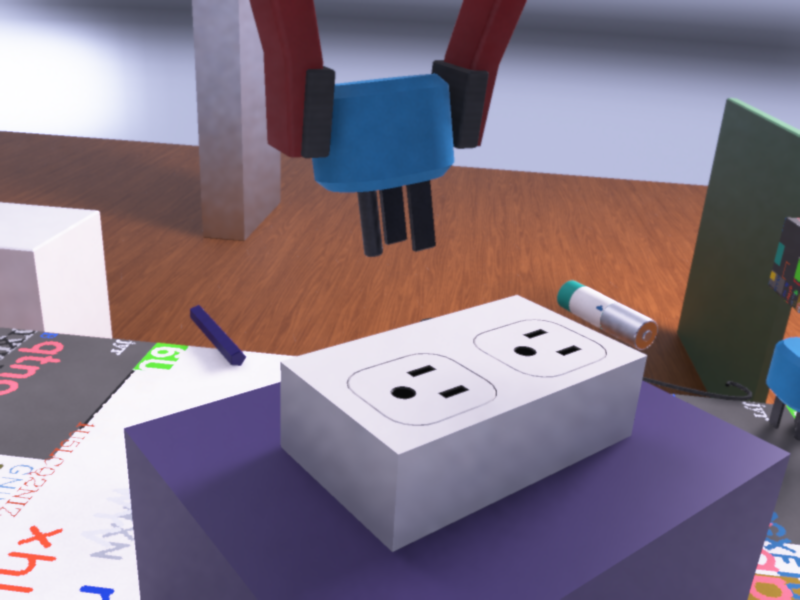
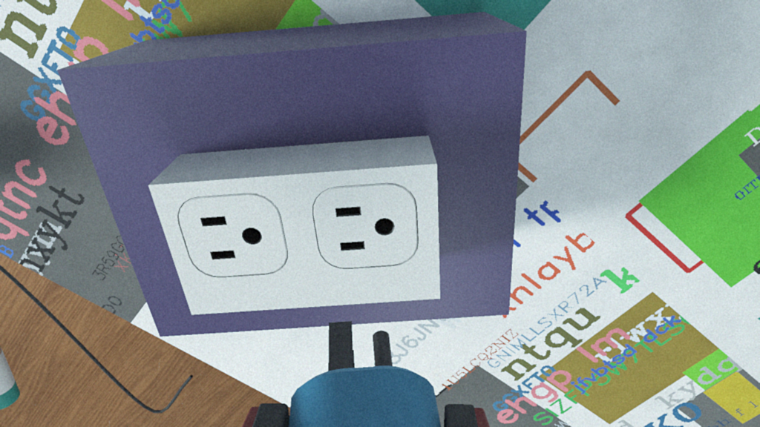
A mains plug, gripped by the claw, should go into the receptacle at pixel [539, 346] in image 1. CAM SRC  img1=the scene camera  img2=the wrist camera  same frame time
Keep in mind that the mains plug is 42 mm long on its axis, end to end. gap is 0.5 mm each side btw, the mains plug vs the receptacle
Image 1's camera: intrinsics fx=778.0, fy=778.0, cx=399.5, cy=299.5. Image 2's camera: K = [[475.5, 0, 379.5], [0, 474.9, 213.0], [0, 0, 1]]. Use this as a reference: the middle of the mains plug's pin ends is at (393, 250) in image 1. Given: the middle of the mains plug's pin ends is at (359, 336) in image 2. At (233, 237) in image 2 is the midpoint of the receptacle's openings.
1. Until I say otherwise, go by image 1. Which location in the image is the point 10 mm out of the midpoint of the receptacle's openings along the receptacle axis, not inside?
(544, 313)
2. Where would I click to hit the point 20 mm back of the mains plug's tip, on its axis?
(385, 171)
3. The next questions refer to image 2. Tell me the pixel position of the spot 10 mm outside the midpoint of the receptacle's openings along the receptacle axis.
(225, 254)
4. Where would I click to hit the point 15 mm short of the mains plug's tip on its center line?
(362, 383)
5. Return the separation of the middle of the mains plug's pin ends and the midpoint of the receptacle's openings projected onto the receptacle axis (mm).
30.1
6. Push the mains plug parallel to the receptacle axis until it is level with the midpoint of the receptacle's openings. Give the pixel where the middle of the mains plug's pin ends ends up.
(362, 274)
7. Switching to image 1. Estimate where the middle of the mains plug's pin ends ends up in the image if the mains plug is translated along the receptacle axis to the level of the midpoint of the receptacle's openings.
(387, 355)
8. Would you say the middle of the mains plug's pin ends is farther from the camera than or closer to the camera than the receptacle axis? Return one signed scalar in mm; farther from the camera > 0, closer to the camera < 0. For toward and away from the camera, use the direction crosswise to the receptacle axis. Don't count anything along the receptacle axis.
-15.6
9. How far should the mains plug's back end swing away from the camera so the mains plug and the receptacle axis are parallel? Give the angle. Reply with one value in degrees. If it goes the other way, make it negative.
-5
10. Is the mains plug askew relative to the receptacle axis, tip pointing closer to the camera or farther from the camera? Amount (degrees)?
5 deg closer
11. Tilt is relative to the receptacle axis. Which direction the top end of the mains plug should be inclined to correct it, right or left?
It should be inclined to the right.
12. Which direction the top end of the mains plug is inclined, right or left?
It is inclined to the left.
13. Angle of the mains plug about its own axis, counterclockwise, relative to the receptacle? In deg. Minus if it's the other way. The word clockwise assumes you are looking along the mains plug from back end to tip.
-3
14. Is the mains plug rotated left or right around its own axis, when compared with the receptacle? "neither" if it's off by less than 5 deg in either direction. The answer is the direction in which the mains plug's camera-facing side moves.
neither
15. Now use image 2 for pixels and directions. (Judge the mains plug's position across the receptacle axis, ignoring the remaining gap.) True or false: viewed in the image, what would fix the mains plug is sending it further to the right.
False
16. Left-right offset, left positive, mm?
-44.0 mm
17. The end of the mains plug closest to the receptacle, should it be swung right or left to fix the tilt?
It should be swung right.
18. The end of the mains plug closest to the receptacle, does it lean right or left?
It leans left.
